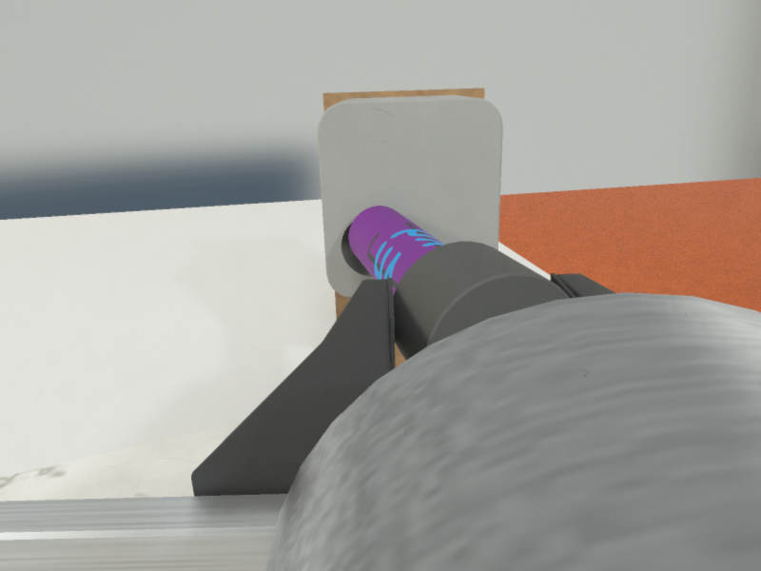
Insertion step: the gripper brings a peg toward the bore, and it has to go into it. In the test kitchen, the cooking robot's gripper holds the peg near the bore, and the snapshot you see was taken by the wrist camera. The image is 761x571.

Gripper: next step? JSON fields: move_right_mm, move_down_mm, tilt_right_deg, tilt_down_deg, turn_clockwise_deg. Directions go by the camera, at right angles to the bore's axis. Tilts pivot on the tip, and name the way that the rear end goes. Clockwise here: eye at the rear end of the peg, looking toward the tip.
{"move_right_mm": -1.4, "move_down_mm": 5.1, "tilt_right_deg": -14, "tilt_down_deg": 0, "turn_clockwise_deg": 0}
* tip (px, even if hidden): [377, 234]
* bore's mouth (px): [373, 246]
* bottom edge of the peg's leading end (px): [377, 257]
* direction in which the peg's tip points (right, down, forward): [-0.25, -0.31, 0.92]
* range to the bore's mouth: 21.4 cm
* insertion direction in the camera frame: [0.00, -0.33, 0.95]
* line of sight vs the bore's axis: 15 degrees
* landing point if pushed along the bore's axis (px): [377, 232]
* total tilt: 14 degrees
